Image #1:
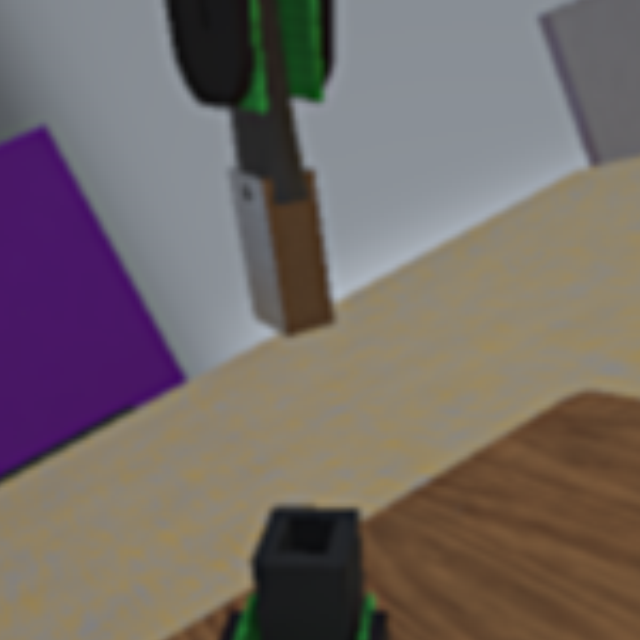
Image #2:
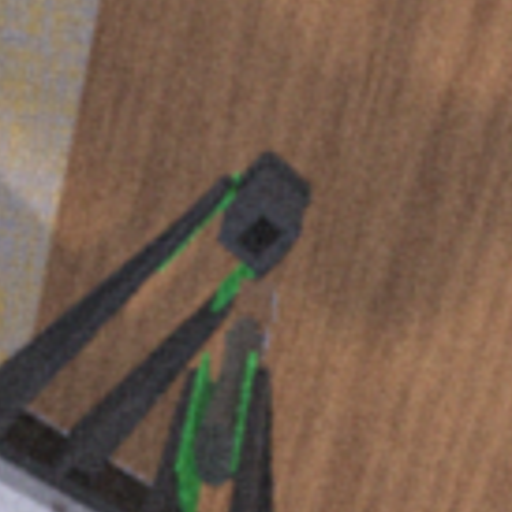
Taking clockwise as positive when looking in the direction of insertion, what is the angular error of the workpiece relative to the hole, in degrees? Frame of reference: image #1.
-38°
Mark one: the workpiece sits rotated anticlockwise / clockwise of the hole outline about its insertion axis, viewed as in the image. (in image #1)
anticlockwise
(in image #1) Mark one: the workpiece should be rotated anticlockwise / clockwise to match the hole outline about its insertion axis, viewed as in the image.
clockwise
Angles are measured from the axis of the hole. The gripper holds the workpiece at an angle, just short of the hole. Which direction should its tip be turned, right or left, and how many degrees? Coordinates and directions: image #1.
Left, 4 degrees
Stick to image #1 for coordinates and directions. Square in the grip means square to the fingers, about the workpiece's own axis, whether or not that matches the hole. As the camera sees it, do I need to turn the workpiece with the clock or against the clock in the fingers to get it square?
against
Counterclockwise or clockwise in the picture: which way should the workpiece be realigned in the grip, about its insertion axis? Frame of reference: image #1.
counterclockwise
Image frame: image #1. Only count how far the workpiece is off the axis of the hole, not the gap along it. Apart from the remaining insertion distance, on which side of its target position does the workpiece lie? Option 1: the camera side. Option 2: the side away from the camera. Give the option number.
2
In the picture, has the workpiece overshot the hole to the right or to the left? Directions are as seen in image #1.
It has overshot to the right.
